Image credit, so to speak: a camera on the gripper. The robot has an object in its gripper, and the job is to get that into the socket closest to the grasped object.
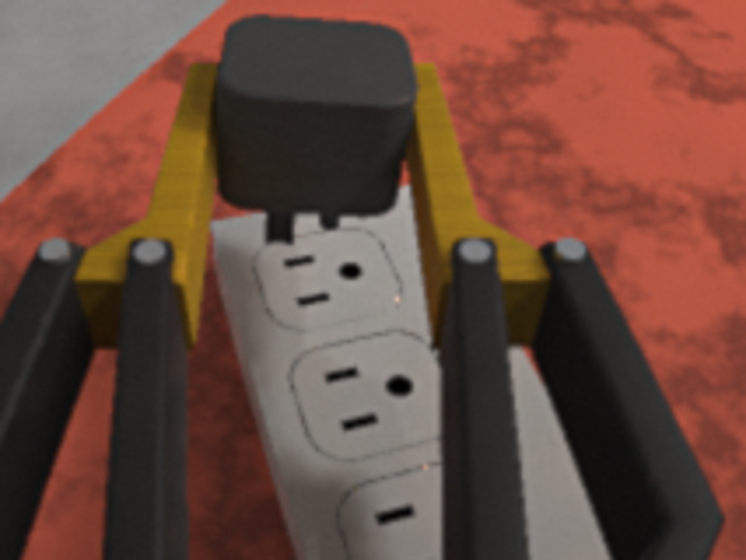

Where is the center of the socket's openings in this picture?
(326, 275)
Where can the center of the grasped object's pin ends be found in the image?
(302, 224)
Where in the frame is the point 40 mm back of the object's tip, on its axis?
(316, 70)
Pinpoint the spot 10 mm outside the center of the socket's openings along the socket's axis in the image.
(327, 246)
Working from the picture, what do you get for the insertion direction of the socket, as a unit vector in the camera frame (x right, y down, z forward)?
[-0.03, 0.79, 0.62]
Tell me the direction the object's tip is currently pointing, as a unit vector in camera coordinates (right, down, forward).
[-0.11, 0.80, 0.59]
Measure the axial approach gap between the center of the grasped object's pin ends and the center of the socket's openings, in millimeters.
19 mm
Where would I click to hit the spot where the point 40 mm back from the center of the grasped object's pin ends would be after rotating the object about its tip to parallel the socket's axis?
(301, 72)
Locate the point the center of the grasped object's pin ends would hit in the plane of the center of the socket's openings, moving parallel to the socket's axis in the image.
(303, 280)
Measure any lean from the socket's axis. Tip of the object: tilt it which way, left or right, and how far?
4.3° to the right
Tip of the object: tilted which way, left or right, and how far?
4.3° to the left
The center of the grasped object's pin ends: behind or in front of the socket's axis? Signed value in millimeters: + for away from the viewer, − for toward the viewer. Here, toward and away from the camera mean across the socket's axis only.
-1
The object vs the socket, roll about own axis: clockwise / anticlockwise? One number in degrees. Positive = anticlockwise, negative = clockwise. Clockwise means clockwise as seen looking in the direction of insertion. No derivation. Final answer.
-15.2
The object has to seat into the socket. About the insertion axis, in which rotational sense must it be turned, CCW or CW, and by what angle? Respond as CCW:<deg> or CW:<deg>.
CCW:15.2
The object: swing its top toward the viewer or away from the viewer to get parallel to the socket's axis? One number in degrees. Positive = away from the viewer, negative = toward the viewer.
-1.3
